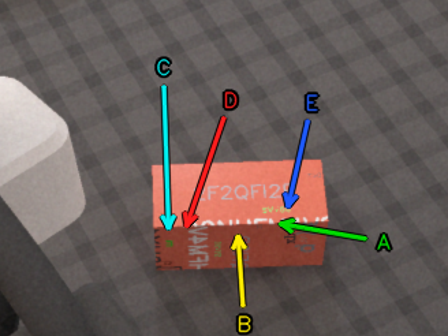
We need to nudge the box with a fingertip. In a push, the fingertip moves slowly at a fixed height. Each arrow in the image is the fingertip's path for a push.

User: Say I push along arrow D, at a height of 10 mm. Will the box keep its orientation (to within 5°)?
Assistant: No
